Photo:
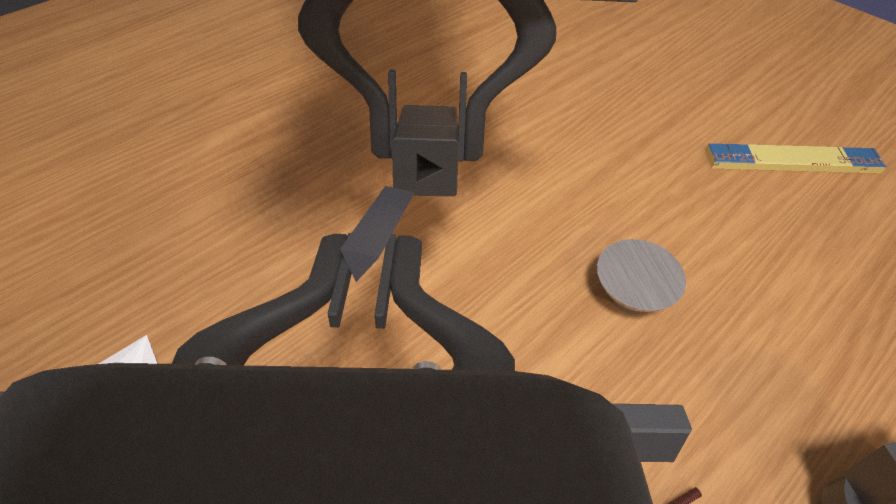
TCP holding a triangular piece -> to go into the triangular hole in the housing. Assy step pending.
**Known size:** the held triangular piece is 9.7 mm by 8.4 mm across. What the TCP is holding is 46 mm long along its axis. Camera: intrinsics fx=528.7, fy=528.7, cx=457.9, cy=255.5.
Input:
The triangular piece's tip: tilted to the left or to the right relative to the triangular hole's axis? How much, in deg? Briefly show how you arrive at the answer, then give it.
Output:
Tip at [398, 197]
30 mm back along its center line: [375, 235]
If it were straight, that would be at [389, 241]
The difference has a component of 14.6 px to the left
At about 3.7 px/mm, that's 14.6 / 3.7 = 3.9 mm
Its rear end leans asin(3.9 / 30) = 7° that way, so its tip points to the right
Answer: Right, 7°
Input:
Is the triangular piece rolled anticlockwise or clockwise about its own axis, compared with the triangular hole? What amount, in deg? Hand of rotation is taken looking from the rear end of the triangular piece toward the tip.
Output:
Anticlockwise, 21°
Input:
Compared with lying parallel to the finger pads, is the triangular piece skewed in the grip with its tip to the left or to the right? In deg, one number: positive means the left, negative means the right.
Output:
-7
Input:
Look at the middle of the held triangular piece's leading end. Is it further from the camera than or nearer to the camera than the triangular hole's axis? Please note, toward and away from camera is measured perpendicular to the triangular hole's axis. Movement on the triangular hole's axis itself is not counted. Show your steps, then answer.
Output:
Tip at [398, 197], triangular hole at [425, 168]
Gap along the axis ≈ 9.5 mm
Pushed straight in, it lands at [401, 185]
Its miss has a component of 21.4 px further from the camera
Scale that way ≈ 2.79 px/mm
Offset = 21.4 / 2.79 = 7.7 mm
Answer: Further
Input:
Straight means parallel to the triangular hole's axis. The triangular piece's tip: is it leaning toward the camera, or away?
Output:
away
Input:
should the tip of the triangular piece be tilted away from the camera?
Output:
no
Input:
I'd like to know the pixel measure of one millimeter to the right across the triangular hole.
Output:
3.0
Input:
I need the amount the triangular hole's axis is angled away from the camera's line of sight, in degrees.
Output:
21°
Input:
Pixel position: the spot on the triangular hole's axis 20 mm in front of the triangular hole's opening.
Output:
[422, 192]
